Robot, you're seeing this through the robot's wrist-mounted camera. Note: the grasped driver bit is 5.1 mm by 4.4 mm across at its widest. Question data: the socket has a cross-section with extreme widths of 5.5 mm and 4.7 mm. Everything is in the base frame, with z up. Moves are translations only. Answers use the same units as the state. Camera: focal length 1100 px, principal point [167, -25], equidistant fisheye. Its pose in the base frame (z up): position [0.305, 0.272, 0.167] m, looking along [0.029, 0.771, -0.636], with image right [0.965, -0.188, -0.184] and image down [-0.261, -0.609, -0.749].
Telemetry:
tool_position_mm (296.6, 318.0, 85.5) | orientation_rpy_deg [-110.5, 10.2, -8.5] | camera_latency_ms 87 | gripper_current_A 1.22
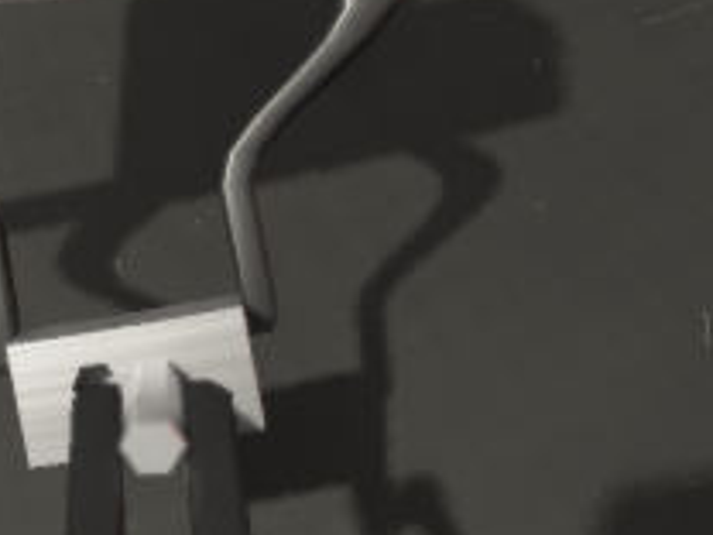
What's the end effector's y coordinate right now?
318.0
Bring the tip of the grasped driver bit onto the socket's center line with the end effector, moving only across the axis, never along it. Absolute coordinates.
(290.3, 318.6, 86.0)
